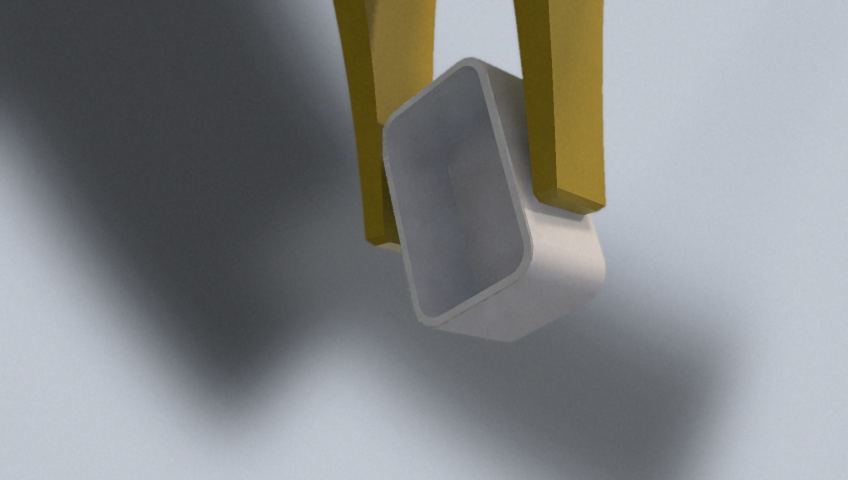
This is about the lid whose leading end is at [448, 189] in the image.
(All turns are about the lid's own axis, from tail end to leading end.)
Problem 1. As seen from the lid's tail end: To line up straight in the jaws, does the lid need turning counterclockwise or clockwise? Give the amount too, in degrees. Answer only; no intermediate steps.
14° counterclockwise
